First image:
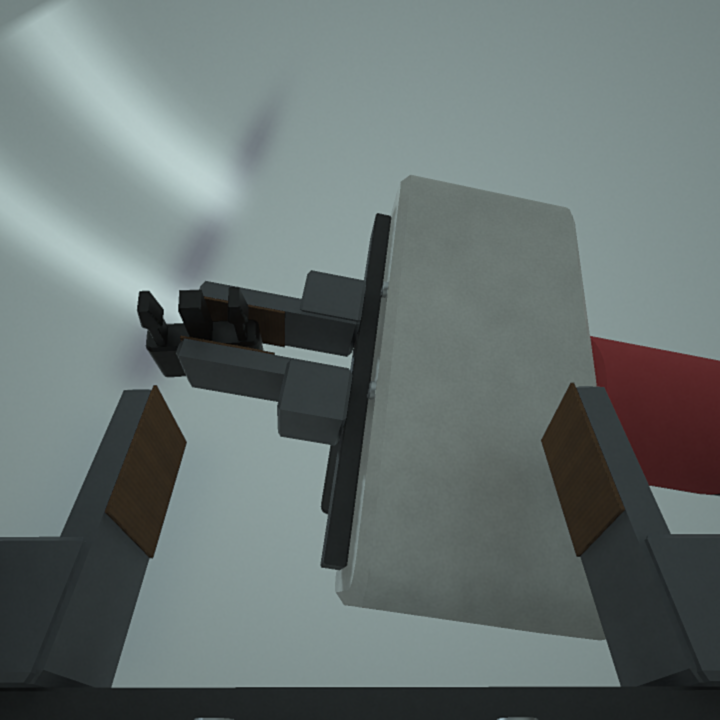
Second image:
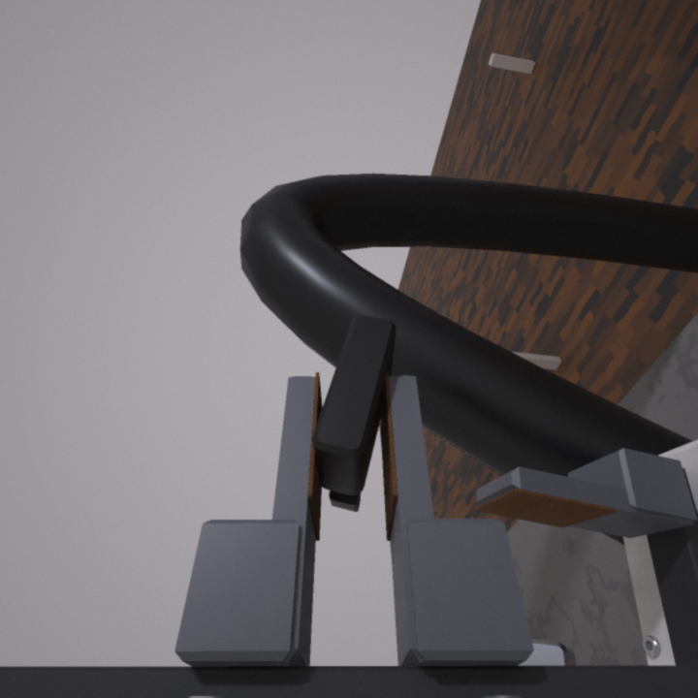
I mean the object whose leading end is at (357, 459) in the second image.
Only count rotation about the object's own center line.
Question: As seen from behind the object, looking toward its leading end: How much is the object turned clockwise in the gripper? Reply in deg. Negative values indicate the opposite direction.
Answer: 14
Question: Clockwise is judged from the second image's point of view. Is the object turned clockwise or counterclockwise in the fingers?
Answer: Clockwise
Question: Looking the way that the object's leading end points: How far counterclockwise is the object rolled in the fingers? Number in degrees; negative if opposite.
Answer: -14
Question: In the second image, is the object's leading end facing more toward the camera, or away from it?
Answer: Away
